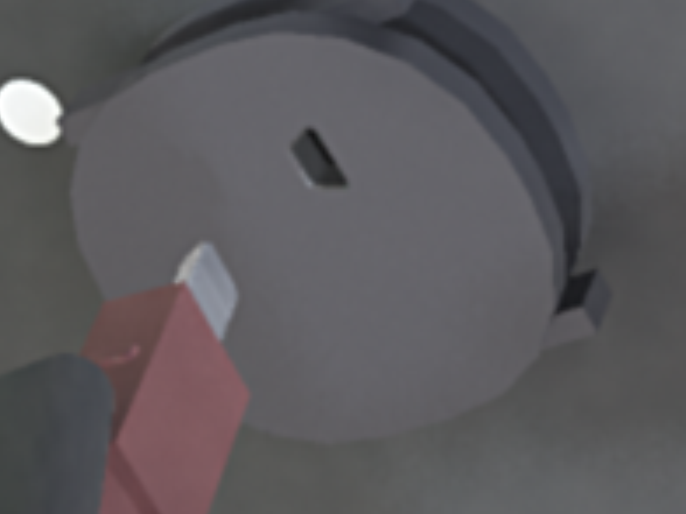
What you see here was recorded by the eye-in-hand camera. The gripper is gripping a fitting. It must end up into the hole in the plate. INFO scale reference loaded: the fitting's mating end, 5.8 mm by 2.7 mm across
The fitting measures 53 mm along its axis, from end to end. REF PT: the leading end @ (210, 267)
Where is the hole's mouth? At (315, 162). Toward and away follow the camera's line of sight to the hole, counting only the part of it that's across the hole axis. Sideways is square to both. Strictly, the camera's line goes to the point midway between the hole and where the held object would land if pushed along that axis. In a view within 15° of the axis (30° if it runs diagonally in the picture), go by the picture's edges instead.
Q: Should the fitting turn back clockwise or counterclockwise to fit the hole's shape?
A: counterclockwise

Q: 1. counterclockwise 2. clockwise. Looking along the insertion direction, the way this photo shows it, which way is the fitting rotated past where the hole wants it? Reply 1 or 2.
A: 2

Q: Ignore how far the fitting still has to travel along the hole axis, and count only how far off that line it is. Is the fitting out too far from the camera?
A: No

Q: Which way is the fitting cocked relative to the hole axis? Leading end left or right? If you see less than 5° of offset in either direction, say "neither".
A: left

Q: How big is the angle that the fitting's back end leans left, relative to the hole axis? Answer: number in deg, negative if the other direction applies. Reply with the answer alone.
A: -7

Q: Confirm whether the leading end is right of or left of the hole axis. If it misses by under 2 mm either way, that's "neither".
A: left

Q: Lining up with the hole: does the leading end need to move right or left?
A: right

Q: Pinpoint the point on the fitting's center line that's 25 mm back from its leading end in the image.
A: (123, 478)

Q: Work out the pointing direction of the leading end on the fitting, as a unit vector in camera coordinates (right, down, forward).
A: [0.21, -0.51, 0.83]

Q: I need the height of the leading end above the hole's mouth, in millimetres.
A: 23 mm

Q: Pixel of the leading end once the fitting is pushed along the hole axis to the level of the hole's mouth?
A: (305, 124)

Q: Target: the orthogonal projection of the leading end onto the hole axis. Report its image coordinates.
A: (222, 308)

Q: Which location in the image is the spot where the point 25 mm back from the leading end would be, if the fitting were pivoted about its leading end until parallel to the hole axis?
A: (80, 464)
